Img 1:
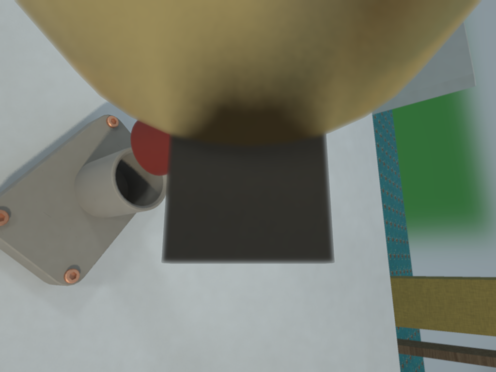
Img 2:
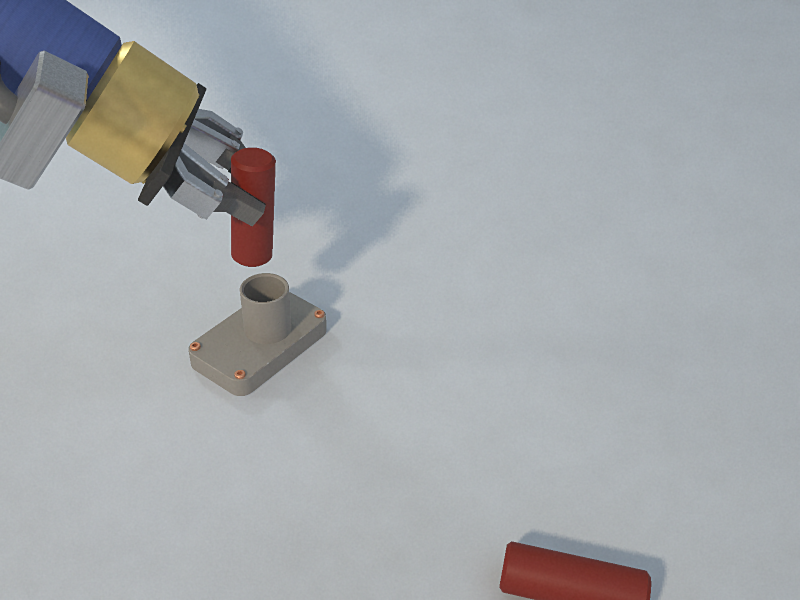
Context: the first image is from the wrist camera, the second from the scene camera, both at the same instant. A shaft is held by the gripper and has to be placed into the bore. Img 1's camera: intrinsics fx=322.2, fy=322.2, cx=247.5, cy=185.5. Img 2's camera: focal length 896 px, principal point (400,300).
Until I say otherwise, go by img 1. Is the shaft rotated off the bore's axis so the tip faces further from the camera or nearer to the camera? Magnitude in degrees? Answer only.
nearer, 5°
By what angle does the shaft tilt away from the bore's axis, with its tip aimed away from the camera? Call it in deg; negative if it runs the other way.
-5
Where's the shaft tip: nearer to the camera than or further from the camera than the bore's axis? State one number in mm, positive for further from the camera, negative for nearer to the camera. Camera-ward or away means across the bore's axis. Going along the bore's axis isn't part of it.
-2
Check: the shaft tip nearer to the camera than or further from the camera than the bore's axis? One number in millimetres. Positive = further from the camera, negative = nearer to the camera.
-2
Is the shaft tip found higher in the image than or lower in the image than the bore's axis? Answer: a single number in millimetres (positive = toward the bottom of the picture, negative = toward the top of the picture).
-11
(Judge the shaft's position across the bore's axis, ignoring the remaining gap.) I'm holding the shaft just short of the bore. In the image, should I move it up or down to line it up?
down
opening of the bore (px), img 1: (142,178)
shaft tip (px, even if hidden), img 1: (152,146)
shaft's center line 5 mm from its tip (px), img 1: (161,144)
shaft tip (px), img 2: (251,256)
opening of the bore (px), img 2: (264,287)
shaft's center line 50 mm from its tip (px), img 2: (253,185)
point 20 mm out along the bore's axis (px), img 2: (261,261)
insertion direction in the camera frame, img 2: [-0.03, 0.77, 0.64]
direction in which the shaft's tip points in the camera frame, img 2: [-0.12, 0.76, 0.63]
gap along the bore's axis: 16 mm
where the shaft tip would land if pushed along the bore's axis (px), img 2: (253,278)
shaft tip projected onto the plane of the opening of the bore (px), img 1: (129,155)
